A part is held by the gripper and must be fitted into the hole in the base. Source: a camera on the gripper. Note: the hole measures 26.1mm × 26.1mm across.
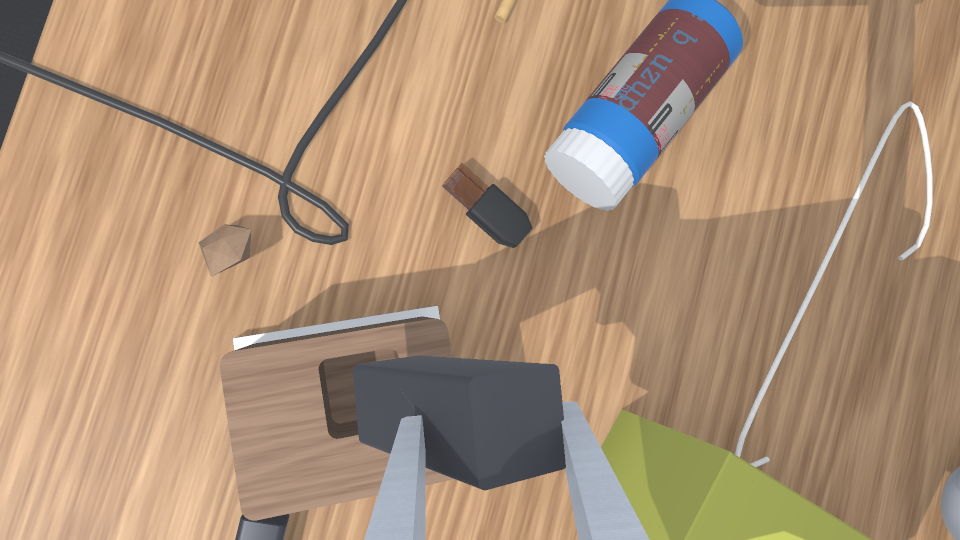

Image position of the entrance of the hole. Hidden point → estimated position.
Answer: (363, 393)

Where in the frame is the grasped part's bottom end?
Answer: (392, 398)

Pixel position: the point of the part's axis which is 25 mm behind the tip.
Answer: (430, 406)

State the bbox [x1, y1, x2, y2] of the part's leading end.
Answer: [352, 354, 430, 444]

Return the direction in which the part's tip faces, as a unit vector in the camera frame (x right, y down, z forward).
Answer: [-0.51, 0.07, 0.86]

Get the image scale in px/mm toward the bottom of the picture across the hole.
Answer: 3.1

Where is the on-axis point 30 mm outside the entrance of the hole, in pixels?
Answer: (364, 406)

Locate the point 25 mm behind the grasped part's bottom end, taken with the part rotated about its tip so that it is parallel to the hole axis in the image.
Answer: (397, 411)

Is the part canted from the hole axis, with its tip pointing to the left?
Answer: Yes

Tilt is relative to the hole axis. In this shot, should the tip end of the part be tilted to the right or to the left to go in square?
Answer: It should be tilted to the right.

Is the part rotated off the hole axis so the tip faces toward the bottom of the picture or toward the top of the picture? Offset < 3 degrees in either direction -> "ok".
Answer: ok

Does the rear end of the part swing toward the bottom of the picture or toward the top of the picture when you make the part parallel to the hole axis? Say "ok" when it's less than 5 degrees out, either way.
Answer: ok

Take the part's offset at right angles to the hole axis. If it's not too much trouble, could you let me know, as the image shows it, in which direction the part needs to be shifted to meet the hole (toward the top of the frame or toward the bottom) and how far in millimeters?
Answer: Toward the bottom of the frame, 1.2 mm

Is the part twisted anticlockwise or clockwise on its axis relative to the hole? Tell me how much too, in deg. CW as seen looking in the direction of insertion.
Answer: Clockwise, 4 degrees

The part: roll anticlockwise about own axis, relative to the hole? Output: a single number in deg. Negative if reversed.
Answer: -4
